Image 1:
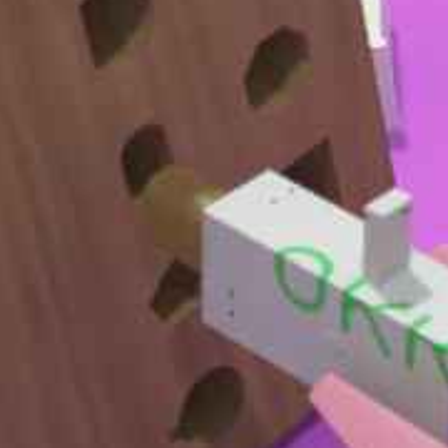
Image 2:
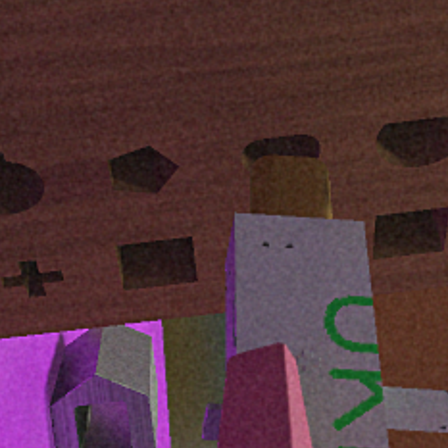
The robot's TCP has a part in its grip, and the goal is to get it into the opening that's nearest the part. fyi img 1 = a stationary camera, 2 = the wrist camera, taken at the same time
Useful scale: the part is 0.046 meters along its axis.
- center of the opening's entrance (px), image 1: [148, 166]
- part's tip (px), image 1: [162, 204]
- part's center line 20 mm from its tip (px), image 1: [297, 281]
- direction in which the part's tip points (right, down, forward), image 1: [-0.79, -0.43, 0.44]
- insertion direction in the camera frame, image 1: [-0.77, -0.36, 0.52]
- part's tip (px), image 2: [288, 171]
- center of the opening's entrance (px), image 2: [280, 154]
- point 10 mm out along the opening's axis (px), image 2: [292, 212]
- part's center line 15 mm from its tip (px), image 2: [294, 269]
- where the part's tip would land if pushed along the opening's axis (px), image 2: [280, 133]
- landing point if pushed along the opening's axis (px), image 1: [122, 184]

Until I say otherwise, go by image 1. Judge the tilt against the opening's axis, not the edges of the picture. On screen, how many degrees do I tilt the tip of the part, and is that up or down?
3°, down

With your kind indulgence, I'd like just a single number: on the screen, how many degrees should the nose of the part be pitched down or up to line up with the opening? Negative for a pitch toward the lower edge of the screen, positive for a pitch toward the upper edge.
-3°

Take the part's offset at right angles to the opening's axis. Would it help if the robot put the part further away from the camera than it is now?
Yes

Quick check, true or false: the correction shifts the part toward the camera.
False

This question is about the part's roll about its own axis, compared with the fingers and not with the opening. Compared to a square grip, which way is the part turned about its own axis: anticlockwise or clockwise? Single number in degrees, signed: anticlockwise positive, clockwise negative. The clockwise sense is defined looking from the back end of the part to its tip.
-29

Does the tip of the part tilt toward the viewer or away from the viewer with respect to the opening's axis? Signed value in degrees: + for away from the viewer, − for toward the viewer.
-6

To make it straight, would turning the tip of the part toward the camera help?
No

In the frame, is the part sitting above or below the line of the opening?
Below

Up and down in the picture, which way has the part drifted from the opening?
Down

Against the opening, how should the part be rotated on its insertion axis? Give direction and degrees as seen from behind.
Anticlockwise 9°
